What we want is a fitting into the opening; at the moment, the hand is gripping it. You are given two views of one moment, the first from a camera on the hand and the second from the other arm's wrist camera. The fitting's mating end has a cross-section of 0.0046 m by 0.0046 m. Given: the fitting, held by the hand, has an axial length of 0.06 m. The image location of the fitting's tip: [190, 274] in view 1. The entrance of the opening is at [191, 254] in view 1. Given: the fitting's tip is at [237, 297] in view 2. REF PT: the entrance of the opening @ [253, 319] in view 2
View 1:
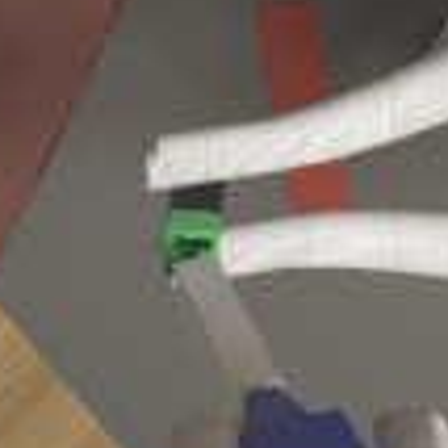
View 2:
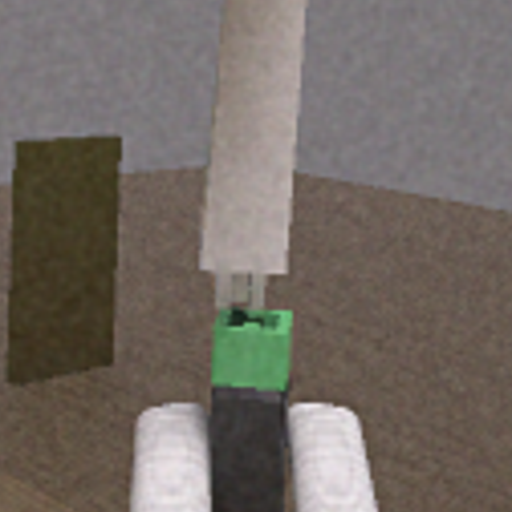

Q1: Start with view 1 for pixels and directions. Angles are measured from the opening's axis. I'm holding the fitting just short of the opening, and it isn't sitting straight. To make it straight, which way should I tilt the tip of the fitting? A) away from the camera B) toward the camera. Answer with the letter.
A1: B
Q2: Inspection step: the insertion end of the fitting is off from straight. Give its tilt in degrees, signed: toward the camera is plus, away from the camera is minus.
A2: -5°
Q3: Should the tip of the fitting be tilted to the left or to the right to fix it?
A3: The tip should be tilted to the right.
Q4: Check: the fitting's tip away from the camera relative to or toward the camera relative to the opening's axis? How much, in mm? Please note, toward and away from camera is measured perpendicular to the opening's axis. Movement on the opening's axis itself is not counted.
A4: 2 mm away
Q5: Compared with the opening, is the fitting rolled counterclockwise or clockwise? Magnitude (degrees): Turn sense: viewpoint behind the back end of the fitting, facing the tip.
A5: Hard to tell from this view: probably between 11 degrees clockwise and 18 degrees counterclockwise. I'd look again from closer, or from another side.
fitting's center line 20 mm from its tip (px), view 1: [228, 344]
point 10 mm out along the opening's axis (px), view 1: [187, 291]
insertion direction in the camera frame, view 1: [-0.03, -0.33, 0.94]
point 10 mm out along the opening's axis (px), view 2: [257, 222]
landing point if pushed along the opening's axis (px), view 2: [236, 318]
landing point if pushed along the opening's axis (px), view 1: [191, 266]
